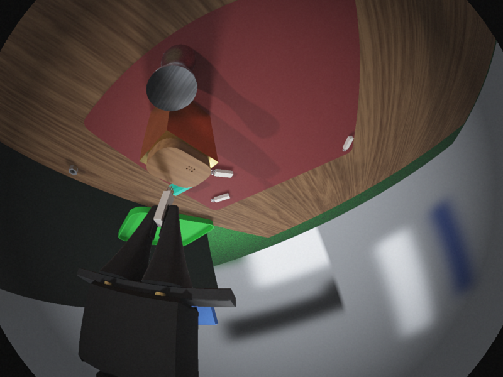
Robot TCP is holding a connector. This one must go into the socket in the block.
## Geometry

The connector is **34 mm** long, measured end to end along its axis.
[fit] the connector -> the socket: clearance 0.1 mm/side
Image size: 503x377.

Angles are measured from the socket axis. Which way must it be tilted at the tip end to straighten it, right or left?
left
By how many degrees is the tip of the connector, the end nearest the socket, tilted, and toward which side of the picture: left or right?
14.8° to the right
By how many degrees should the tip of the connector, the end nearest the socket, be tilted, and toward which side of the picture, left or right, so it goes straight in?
14.8° to the left
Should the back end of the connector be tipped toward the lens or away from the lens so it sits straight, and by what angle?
Away from the lens, 11.9°
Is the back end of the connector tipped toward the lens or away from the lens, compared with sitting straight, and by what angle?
Toward the lens, 11.9°
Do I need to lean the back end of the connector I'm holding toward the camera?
No.
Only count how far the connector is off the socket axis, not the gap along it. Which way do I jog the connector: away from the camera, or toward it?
toward
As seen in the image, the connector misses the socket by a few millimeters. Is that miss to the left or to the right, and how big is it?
To the left, 16 mm
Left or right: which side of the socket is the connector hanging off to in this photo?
left
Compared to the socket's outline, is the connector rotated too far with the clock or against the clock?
with
